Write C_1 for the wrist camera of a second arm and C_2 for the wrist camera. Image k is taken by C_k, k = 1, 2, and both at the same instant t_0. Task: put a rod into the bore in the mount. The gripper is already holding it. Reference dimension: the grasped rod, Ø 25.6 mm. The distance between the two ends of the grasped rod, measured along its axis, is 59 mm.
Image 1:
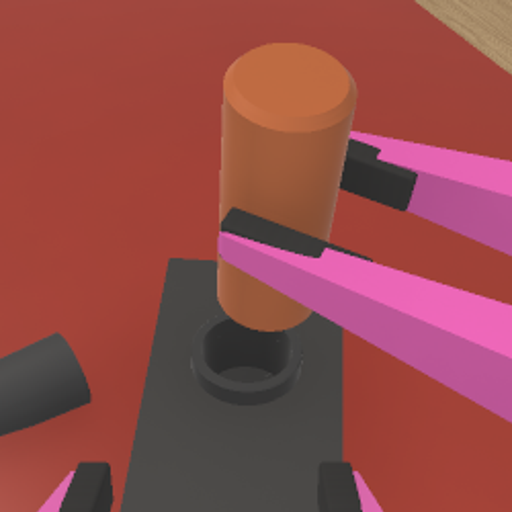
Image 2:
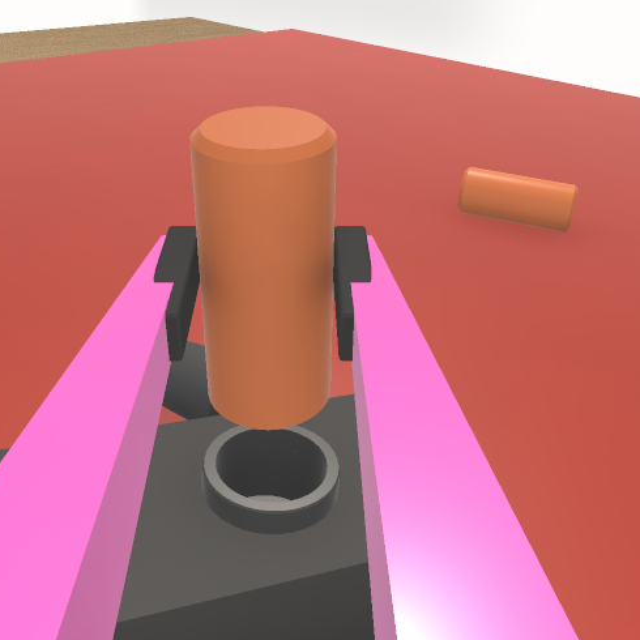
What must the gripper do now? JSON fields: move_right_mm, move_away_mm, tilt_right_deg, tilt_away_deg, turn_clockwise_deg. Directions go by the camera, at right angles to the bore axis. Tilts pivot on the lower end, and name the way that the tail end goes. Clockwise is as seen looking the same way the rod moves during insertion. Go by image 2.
{"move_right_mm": 1.5, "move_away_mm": 5.7, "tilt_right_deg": 4, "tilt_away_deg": 4, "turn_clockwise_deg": 0}
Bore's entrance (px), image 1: (247, 348)
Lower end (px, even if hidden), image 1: (266, 296)
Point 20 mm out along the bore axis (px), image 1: (248, 294)
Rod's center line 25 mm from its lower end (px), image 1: (275, 220)
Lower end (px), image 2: (269, 394)
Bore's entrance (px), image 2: (271, 462)
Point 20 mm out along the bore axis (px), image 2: (277, 390)
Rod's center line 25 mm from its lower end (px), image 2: (267, 294)
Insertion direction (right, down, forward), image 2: [-0.08, 0.90, 0.42]
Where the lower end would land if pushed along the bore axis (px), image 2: (263, 479)
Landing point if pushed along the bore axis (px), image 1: (263, 358)

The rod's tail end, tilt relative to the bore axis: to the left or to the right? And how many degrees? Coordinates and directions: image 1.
Right, 2.3°

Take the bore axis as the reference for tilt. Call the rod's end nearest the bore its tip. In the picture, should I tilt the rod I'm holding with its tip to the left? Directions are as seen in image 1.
No

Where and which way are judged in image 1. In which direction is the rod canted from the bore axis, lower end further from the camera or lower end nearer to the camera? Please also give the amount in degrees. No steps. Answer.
Further, 5.6°

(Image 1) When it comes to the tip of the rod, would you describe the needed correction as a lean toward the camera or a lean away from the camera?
Toward
